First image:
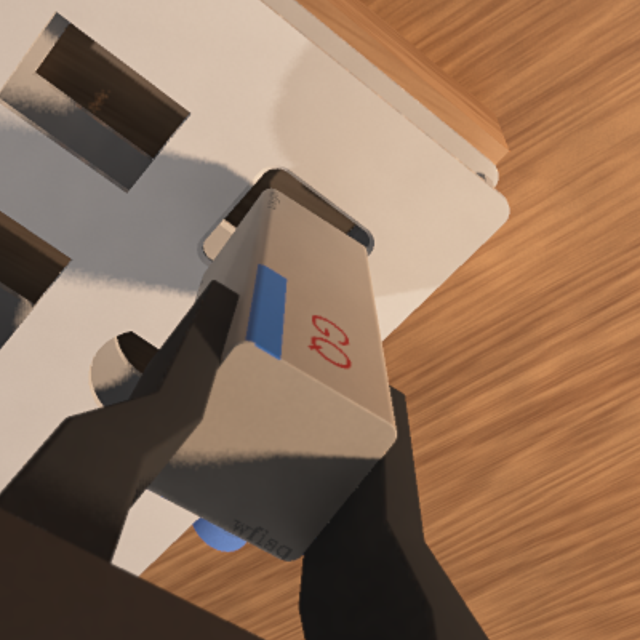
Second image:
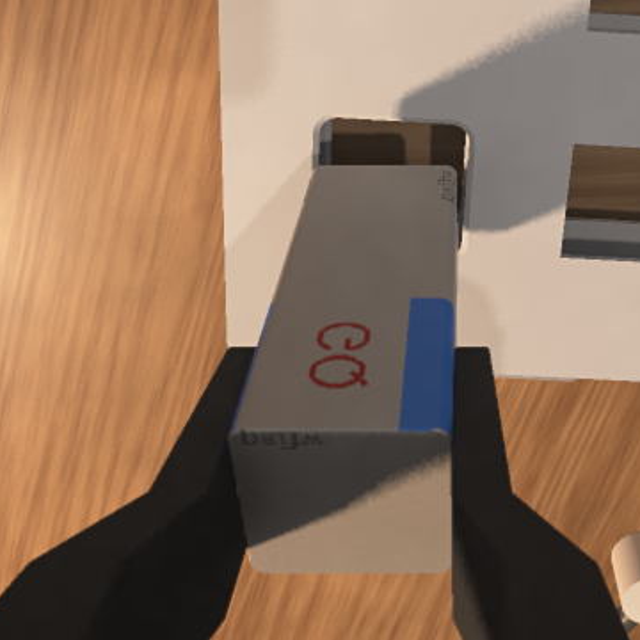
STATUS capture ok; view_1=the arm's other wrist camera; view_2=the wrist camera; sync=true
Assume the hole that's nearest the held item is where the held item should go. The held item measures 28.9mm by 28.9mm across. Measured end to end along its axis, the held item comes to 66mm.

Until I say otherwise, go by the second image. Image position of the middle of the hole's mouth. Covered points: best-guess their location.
(391, 192)
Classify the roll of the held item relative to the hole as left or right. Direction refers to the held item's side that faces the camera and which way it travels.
left
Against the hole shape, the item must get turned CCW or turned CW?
CW
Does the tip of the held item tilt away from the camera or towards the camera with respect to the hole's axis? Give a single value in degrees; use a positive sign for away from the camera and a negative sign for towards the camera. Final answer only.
-9
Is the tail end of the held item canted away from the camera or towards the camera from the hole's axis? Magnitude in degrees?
away, 9°
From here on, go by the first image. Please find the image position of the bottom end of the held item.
(285, 265)
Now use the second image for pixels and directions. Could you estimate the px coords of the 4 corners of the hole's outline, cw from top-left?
(318, 117), (470, 126), (460, 261), (316, 253)
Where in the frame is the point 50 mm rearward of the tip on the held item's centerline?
(359, 413)
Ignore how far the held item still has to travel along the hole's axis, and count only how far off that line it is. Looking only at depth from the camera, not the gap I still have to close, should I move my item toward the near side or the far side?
Toward the near side.
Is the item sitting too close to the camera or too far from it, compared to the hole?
Too far
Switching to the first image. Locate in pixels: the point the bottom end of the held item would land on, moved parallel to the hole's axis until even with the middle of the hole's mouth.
(291, 240)
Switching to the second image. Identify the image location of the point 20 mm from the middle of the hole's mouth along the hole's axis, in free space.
(384, 233)
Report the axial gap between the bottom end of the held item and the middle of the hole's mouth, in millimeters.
11.4 mm
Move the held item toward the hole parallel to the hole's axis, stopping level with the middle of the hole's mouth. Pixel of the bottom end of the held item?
(391, 201)
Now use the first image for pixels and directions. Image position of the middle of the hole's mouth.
(285, 246)
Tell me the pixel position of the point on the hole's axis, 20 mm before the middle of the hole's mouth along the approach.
(273, 292)
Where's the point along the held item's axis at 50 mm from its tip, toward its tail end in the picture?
(274, 392)
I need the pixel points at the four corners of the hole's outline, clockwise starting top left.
(273, 163), (376, 241), (296, 323), (195, 252)
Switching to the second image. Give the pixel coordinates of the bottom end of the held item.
(387, 225)
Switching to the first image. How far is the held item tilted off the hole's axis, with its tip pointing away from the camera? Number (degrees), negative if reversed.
+8
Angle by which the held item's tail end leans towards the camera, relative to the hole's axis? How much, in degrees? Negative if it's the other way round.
+8
